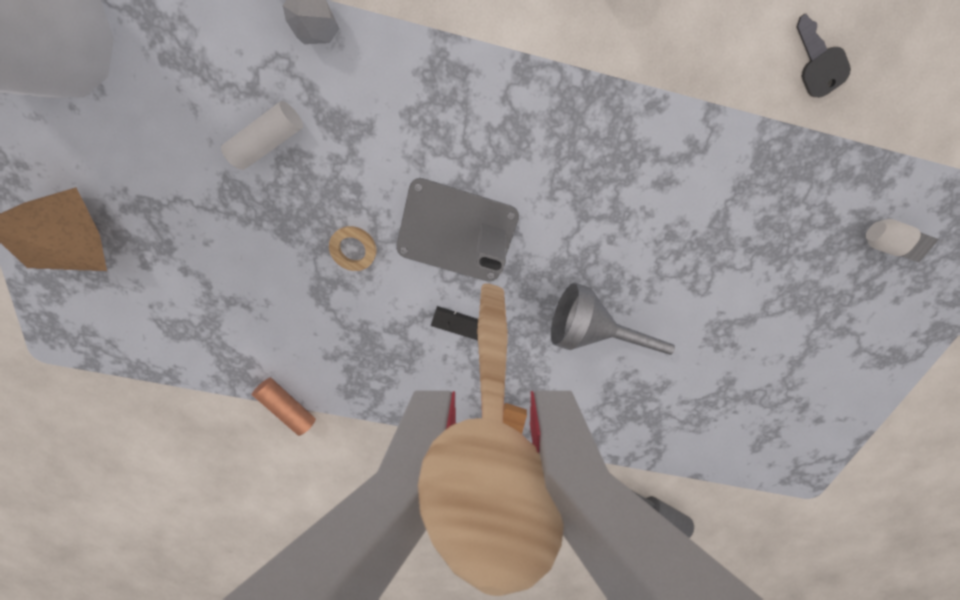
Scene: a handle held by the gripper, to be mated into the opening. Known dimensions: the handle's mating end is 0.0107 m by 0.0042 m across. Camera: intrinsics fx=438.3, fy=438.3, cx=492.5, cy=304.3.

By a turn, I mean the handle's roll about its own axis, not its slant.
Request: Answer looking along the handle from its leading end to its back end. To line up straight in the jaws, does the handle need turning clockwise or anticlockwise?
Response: clockwise
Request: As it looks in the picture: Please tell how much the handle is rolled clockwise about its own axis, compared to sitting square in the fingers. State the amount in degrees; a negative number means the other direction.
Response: 16
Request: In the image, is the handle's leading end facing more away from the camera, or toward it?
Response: away
